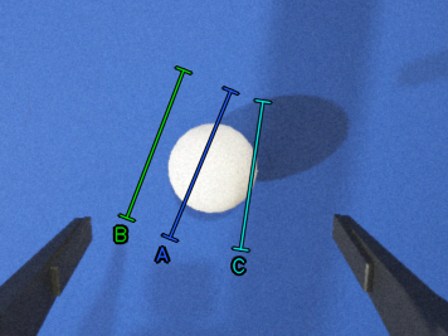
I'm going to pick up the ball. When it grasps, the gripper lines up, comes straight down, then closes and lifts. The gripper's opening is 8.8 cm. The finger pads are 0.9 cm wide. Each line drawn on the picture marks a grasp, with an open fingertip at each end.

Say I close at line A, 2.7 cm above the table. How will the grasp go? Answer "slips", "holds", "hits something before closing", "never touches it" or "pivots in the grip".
holds
